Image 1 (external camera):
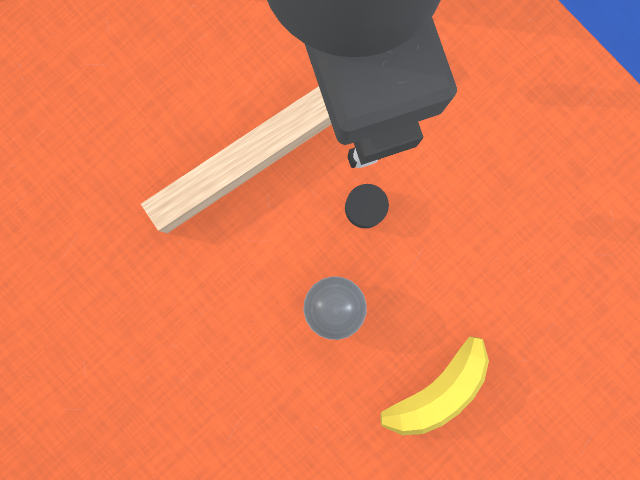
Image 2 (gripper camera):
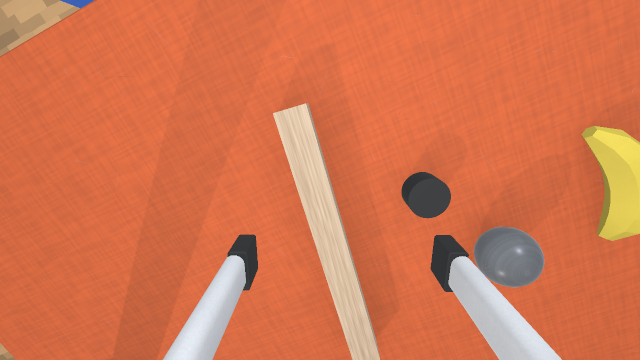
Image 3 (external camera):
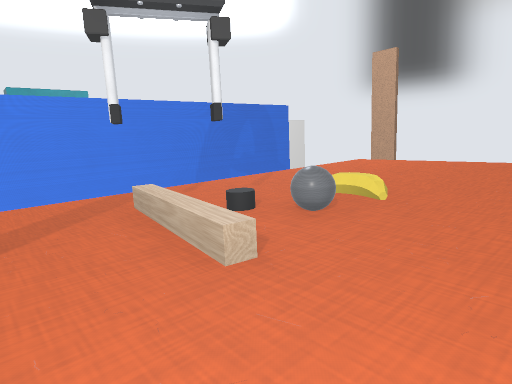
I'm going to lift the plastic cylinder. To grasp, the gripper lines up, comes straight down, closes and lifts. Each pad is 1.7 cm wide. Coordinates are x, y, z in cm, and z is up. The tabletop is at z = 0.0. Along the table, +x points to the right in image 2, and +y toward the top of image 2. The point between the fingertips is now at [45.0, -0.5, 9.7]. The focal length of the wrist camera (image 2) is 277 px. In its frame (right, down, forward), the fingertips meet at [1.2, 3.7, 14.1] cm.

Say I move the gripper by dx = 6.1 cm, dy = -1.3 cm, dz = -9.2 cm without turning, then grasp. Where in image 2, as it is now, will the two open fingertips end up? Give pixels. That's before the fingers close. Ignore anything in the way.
[355, 208] and [462, 208]

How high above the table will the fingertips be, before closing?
0.5 cm

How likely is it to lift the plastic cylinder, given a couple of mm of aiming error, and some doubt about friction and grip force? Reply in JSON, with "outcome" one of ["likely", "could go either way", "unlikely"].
{"outcome": "could go either way"}

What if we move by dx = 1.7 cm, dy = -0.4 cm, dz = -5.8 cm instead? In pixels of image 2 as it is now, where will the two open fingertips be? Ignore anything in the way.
[300, 214] and [425, 215]

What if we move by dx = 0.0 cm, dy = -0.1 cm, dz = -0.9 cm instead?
[261, 245] and [425, 246]

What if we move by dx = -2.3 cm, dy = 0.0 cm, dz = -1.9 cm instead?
[226, 234] and [379, 234]

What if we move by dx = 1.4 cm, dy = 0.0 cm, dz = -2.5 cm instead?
[289, 230] and [438, 230]
